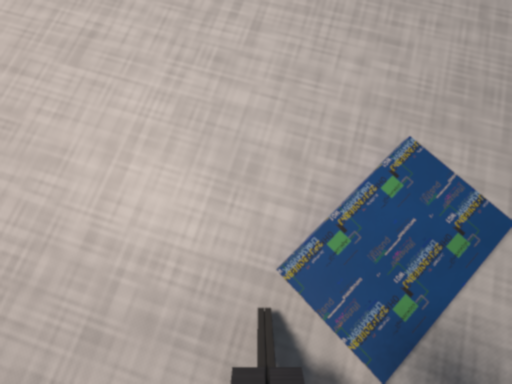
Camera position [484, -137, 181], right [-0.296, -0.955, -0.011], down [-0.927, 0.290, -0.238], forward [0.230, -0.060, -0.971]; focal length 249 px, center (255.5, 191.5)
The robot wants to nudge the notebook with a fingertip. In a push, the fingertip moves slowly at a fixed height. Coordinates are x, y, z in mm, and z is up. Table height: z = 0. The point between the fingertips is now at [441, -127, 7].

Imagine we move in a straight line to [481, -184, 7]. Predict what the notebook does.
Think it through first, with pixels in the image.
The push goes from [264, 323] to [326, 236].
In the image, it goes mostly up.
The center of mass is at [393, 246].
The push's line passes left of the center of mass.
Pushing up, left of the center of mass, turns it clockwise.
Answer: It slides, and turns clockwise by about 20° (seen from above).

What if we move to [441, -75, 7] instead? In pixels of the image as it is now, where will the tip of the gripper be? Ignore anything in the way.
[184, 350]
